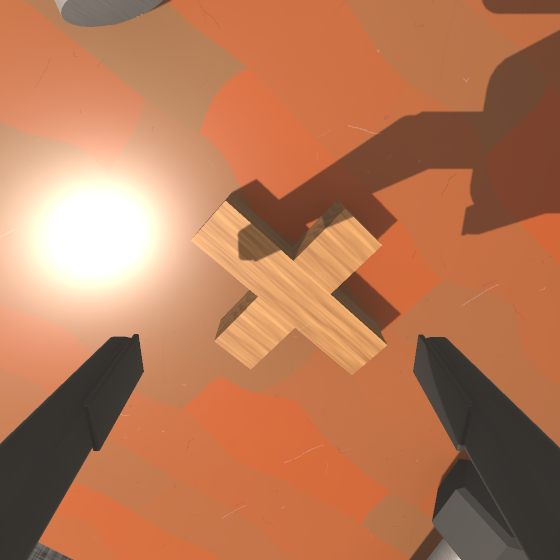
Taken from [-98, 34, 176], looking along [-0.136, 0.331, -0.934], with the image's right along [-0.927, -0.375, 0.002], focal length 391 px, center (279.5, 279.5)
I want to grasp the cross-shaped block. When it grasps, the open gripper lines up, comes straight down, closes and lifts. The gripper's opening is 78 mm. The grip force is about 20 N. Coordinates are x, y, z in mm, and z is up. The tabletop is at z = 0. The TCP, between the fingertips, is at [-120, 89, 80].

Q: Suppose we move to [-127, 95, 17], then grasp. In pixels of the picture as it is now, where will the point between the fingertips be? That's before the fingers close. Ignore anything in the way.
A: [287, 294]

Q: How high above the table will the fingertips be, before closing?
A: 17 mm

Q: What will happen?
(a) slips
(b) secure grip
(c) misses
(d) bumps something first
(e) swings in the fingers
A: b

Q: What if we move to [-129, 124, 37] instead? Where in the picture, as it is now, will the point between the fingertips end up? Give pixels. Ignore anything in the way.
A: [267, 372]

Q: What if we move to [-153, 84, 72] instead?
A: [381, 360]

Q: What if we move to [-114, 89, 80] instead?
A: [258, 345]

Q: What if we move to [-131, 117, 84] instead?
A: [275, 447]

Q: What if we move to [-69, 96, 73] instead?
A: [106, 303]

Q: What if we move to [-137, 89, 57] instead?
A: [324, 334]

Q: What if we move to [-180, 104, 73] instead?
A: [426, 437]

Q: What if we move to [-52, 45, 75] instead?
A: [81, 102]
